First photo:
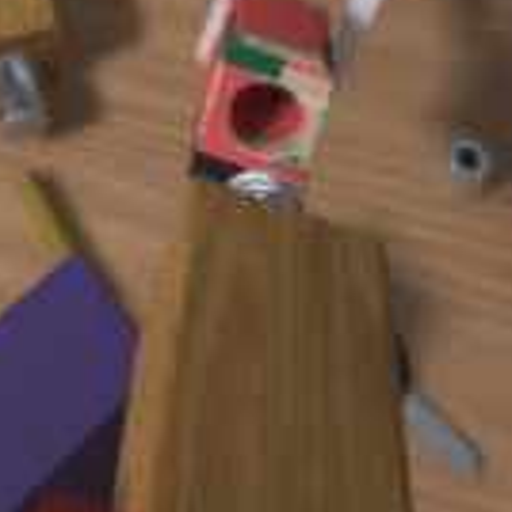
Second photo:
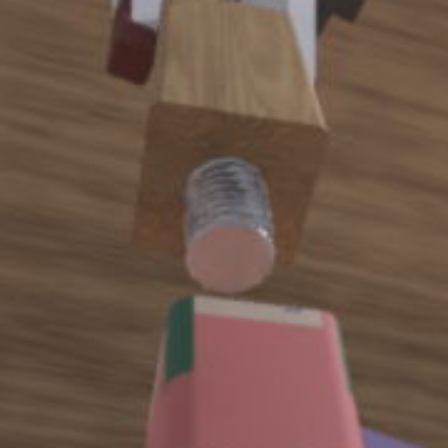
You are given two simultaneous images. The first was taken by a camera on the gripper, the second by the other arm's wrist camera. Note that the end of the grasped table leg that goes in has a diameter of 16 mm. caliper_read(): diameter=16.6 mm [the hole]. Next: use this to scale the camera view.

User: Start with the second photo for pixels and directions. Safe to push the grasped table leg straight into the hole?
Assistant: Yes. It's lined up and straight, so slide it straight in.
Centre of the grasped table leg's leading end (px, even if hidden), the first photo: (263, 208)
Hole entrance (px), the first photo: (266, 117)
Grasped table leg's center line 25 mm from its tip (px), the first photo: (259, 314)
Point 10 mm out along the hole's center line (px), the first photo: (265, 145)
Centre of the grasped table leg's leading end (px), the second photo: (230, 259)
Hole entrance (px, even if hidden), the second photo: (237, 377)
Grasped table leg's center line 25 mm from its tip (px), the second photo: (225, 182)
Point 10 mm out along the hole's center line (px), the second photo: (234, 333)
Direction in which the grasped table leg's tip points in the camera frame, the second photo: [0.06, 0.65, -0.76]
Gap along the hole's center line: 29.3 mm
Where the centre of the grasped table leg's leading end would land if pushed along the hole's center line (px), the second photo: (237, 377)
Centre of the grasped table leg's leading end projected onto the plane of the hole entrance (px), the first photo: (266, 117)
